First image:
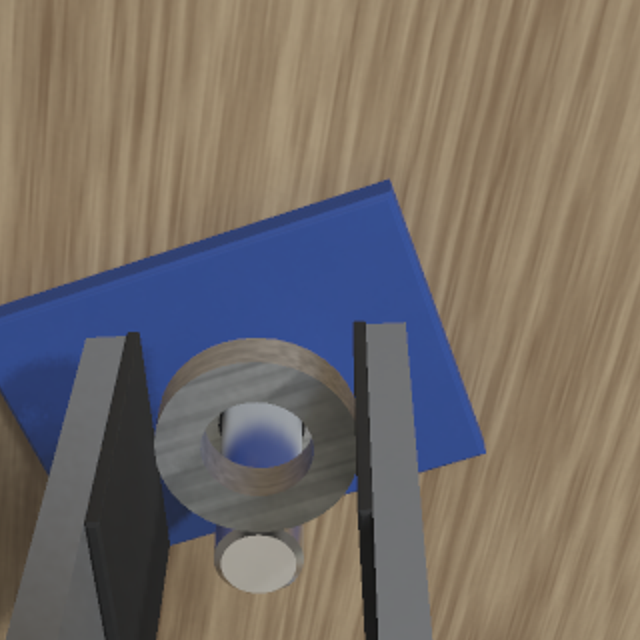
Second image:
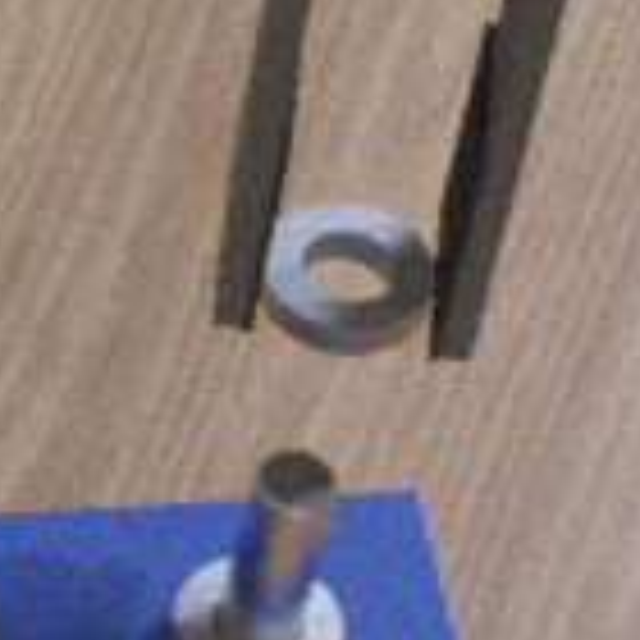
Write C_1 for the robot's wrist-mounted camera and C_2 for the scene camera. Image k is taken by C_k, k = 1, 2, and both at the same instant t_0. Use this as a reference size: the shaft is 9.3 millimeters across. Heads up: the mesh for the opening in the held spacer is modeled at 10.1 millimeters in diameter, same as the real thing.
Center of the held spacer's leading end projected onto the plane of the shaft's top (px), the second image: [332, 328]
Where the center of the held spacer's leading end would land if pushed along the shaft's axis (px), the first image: [260, 388]
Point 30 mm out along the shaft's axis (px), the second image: [349, 289]
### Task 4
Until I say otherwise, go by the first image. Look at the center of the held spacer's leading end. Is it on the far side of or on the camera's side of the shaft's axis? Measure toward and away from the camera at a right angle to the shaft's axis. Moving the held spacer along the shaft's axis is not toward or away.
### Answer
Camera's side
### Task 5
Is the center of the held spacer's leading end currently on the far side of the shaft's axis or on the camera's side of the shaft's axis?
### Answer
Camera's side
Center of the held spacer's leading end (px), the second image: [341, 294]
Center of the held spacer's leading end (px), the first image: [259, 422]
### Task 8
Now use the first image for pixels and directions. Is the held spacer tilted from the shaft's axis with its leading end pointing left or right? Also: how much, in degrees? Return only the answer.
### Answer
1° right
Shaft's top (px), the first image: [258, 564]
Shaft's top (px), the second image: [297, 478]
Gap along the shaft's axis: 5.6 mm
